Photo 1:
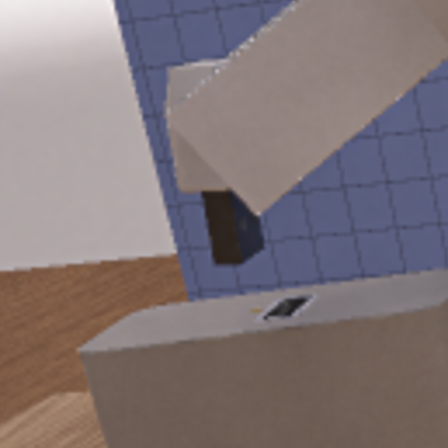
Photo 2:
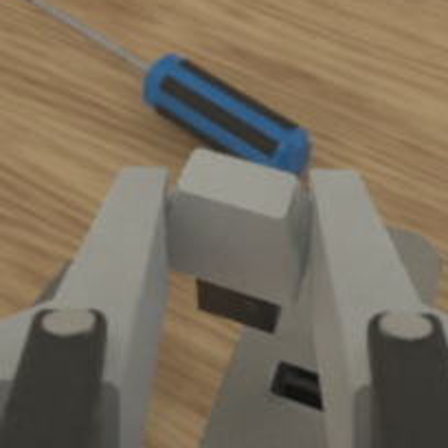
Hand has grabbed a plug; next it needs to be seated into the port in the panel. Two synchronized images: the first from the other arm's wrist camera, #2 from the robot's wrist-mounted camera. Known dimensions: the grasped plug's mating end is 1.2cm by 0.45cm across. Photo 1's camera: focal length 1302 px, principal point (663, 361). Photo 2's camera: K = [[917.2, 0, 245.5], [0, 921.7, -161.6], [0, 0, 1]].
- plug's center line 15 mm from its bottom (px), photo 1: (224, 162)
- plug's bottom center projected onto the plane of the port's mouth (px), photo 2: (239, 355)
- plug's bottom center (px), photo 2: (239, 308)
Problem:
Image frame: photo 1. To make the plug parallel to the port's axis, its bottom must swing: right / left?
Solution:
right
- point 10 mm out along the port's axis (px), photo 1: (274, 250)
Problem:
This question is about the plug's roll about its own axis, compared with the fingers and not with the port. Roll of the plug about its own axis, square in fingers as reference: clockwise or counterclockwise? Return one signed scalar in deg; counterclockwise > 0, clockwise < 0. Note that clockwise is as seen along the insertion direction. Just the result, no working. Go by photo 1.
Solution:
-18
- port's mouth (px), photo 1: (287, 307)
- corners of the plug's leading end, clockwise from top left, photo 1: (213, 267), (238, 250), (265, 248), (242, 265)
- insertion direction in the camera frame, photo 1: [0.14, 0.94, 0.30]
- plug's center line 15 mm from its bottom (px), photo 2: (238, 249)
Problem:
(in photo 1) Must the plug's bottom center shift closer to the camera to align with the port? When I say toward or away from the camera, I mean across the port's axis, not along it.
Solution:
no
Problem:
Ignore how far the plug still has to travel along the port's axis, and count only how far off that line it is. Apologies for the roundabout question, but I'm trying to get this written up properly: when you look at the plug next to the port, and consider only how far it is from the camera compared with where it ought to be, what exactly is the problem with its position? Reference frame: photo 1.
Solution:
It's too close to the camera
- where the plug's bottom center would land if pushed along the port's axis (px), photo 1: (257, 329)
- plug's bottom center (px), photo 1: (240, 257)
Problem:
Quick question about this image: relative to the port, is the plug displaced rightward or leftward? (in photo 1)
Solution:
It's displaced leftward.
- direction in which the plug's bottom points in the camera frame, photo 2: [0.01, 0.83, 0.55]
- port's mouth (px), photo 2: (314, 390)
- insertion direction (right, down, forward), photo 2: [-0.01, 0.87, 0.50]
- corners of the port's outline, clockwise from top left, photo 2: (279, 360), (359, 388), (351, 422), (268, 392)
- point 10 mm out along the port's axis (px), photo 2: (317, 350)
